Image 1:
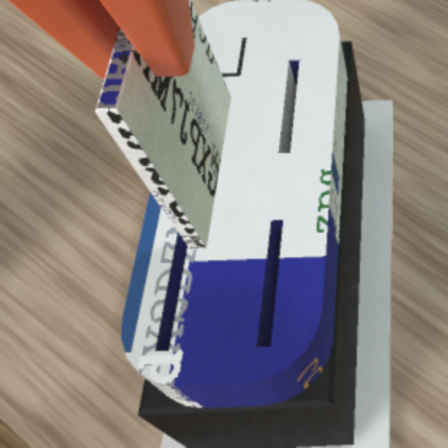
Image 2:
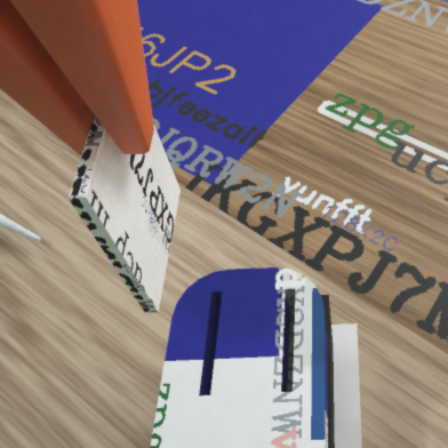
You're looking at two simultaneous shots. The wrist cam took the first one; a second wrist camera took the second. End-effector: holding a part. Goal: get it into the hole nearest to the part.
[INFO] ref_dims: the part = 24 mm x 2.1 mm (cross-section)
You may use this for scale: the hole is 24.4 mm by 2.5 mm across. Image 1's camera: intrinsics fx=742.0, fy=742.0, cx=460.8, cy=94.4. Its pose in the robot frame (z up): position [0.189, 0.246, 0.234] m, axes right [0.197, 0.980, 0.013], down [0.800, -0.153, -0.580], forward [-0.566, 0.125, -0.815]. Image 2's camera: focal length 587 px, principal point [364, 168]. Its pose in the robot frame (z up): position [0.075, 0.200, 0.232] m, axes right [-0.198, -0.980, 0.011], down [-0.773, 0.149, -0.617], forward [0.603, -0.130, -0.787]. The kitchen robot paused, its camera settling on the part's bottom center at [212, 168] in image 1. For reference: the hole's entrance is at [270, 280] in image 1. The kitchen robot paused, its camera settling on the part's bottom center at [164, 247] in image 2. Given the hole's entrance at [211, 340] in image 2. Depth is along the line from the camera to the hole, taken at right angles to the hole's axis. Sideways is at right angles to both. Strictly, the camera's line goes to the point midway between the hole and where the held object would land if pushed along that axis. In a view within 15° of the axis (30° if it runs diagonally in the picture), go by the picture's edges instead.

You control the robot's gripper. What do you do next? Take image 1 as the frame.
It's lined up and straight, so guide it straight in.
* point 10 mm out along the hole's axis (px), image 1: [259, 258]
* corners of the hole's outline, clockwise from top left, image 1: [270, 220], [283, 219], [270, 346], [256, 347]
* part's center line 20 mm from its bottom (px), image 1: [168, 83]
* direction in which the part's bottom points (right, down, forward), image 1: [-0.01, 0.58, 0.81]
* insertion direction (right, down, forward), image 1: [-0.01, 0.58, 0.81]
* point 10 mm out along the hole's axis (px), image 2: [202, 322]
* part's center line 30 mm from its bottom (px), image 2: [105, 131]
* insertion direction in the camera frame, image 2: [-0.01, 0.62, 0.79]
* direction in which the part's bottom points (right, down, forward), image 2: [-0.01, 0.62, 0.79]
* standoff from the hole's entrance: 41.2 mm
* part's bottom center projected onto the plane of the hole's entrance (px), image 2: [211, 340]
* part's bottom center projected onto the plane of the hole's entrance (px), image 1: [270, 280]
